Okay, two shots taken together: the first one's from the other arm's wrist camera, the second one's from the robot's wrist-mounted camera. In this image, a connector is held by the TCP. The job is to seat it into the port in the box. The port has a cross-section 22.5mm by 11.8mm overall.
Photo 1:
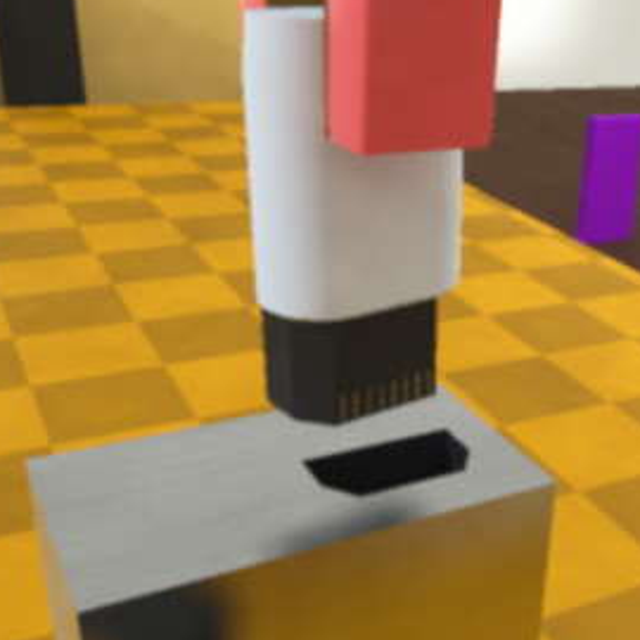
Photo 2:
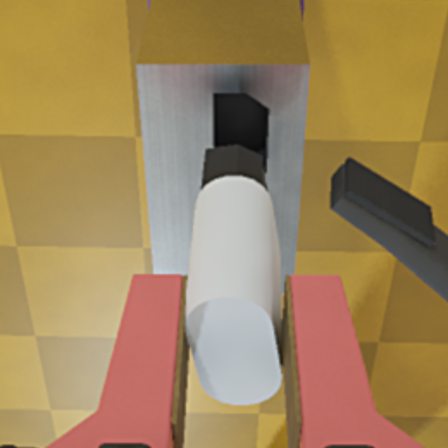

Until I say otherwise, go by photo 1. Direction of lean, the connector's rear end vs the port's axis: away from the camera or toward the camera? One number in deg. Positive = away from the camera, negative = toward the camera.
1
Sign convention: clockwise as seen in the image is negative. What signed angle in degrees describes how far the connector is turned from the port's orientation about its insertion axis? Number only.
9
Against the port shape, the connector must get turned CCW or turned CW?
CW
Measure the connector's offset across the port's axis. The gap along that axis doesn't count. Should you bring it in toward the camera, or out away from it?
Out away from it
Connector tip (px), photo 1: (363, 396)
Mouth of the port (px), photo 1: (394, 463)
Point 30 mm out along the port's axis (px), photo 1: (399, 253)
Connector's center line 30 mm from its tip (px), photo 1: (359, 163)
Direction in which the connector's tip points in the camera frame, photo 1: [-0.04, 0.91, 0.42]
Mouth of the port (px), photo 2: (240, 141)
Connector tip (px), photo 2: (240, 189)
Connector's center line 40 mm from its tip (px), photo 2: (235, 326)
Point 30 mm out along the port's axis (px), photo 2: (241, 225)
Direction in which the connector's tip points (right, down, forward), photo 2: [0.04, -0.66, 0.75]
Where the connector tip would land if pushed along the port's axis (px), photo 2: (240, 160)
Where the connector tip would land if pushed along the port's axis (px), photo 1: (362, 471)
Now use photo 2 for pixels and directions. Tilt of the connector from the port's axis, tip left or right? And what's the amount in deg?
Right, 2 deg
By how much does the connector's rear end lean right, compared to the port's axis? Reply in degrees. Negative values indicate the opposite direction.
-2
